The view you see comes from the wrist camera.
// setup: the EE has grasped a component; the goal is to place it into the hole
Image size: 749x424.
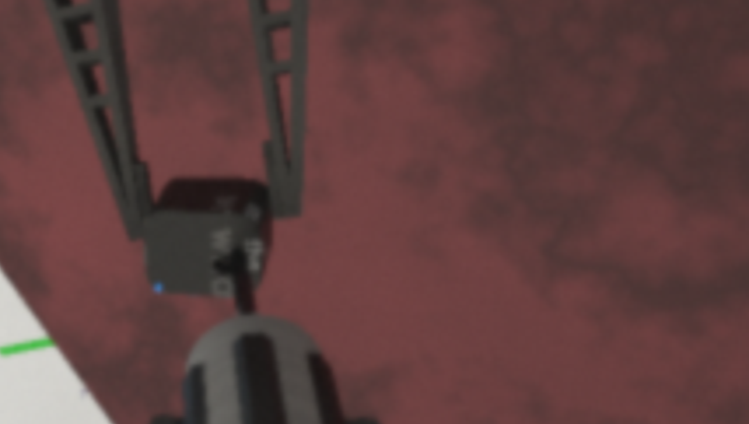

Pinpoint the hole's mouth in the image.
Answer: (225, 266)
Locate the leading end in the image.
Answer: (238, 254)
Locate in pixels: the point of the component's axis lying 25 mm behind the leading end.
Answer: (248, 325)
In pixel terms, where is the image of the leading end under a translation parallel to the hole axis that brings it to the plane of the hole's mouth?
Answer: (238, 253)
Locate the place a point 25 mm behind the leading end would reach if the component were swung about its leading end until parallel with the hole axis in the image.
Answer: (214, 323)
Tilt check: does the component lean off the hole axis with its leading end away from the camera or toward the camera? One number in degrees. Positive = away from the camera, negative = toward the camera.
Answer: 3.1
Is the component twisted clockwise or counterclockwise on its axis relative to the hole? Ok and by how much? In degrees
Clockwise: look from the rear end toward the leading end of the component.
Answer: Hard to tell from this view: somewhere between 24.0° clockwise and 23.0° counterclockwise. A closer look or another angle would help.
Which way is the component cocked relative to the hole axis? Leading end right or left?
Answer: left
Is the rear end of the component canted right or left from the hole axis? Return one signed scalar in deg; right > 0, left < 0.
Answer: 11.5
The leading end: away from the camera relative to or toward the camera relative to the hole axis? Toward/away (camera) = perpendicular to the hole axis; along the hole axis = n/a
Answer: toward
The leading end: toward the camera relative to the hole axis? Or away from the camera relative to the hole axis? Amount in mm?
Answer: 3 mm toward
